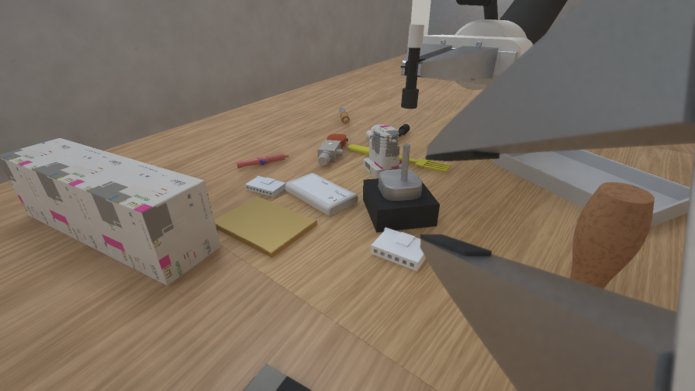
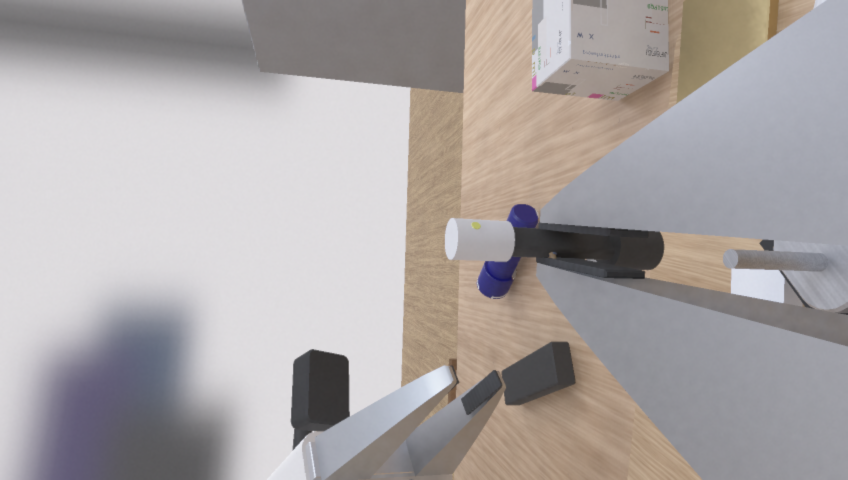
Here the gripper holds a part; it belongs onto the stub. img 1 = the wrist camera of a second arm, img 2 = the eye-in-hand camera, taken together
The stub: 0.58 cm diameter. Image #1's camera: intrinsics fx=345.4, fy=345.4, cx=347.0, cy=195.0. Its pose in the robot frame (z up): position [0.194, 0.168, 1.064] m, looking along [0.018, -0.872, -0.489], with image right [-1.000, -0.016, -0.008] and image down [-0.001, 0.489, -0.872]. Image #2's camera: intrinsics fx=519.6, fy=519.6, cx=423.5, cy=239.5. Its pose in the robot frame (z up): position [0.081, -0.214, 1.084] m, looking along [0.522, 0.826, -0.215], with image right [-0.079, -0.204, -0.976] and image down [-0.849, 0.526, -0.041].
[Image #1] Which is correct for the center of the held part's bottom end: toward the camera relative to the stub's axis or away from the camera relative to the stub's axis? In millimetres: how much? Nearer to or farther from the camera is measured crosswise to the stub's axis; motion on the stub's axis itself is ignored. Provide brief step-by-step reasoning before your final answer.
Image #1: leading end at (408, 107), stub at (406, 144)
Image #2: leading end at (649, 247), stub at (730, 258)
Let g be the gap along the axis, d the offset away from image #1's camera, and s the offset to the right in image #1
s ≈ -0.7 mm
In image #1 it looks 29.5 mm out along the axis: 0.94 g + 0.35 d = 29.5
In image #2 it looks 19.7 mm out along the axis: 0.73 g - 0.63 d - 0.26 s = 19.7
Solving: g = 30.0 mm, d = 3.8 mm
Final answer: Away, 3.8 mm

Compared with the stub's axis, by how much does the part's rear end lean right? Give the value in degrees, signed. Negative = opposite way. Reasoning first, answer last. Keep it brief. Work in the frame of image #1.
Leading end at (408, 107)
50 mm back along its center line: (415, 37)
If it were straight, that would be at (414, 37)
The difference has a component of 1.2 px right
At about 1.41 px/mm, that's 1.2 / 1.41 = 0.9 mm
Its rear end leans asin(0.9 / 50) = 1° that way, so its leading end points left
Final answer: 1
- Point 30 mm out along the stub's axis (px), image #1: (409, 108)
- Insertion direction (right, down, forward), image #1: [0.01, 0.87, 0.49]
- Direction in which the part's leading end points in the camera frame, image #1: [-0.02, 0.89, 0.45]
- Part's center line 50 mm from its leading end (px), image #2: (482, 240)
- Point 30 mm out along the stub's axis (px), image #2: (641, 255)
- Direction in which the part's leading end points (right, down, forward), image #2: [0.96, 0.04, 0.26]
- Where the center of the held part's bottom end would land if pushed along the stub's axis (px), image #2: (739, 251)
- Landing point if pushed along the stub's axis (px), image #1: (406, 143)
